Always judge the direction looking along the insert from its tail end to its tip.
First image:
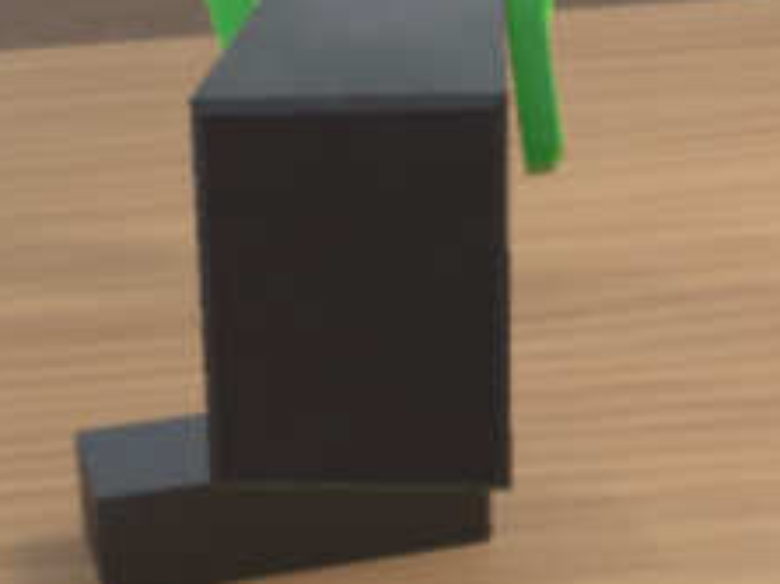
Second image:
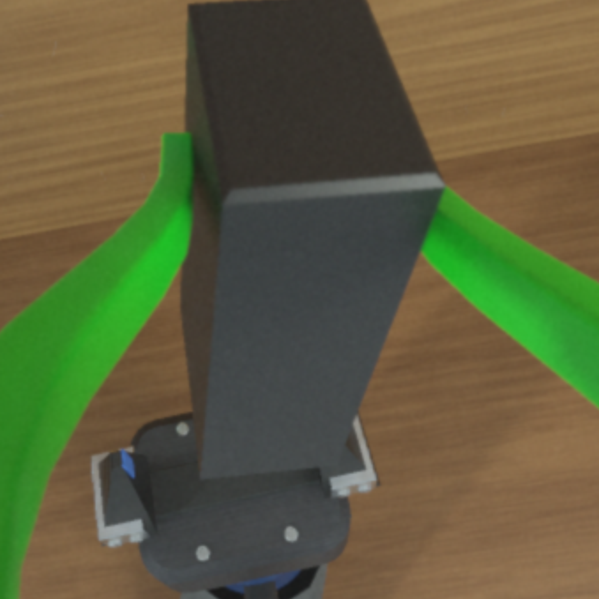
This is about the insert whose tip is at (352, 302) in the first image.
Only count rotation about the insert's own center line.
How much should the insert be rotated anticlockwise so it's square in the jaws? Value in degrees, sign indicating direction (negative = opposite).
-7
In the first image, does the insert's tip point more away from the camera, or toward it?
Toward
